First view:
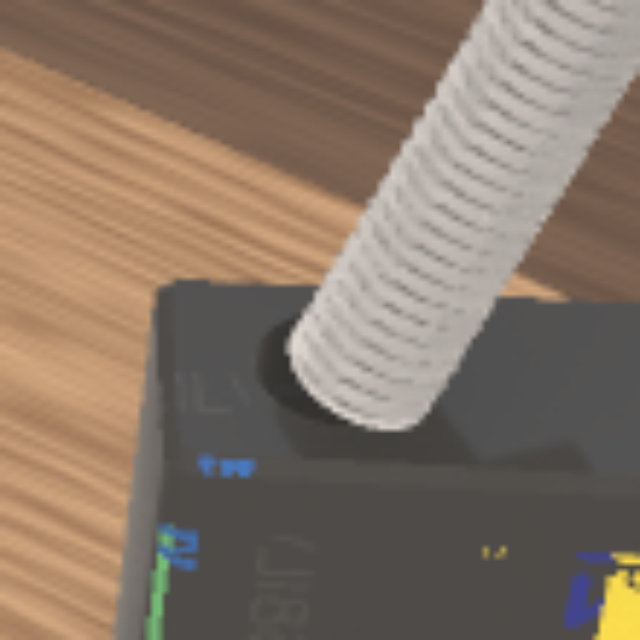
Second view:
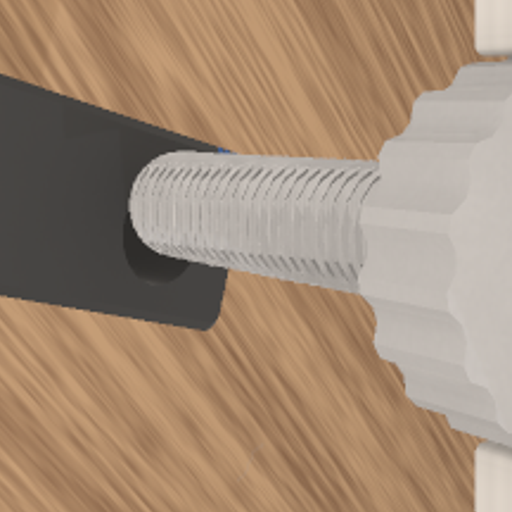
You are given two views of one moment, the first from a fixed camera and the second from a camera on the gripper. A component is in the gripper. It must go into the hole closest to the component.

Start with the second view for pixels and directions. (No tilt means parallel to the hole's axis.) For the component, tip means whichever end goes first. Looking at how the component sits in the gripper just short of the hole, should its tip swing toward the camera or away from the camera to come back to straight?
Its tip should swing 18° toward the camera.
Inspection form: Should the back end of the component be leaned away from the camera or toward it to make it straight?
The back end should be leaned 18° away from the camera.
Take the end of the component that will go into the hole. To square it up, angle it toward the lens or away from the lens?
Toward the lens
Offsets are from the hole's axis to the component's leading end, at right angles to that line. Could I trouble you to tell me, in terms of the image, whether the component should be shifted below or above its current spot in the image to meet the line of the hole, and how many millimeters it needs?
Below, 4.1 mm
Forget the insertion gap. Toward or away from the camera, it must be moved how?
Away from the camera
